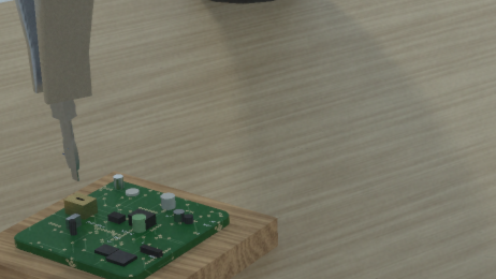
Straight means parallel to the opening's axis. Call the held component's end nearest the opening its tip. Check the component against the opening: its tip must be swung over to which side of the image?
Left

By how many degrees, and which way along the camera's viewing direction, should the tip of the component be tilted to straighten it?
9° toward the camera

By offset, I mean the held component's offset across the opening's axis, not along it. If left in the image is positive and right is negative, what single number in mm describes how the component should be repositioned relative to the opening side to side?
-0.9 mm

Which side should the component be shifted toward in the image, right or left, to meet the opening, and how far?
Right, 0.9 mm

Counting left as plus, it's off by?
0.9 mm
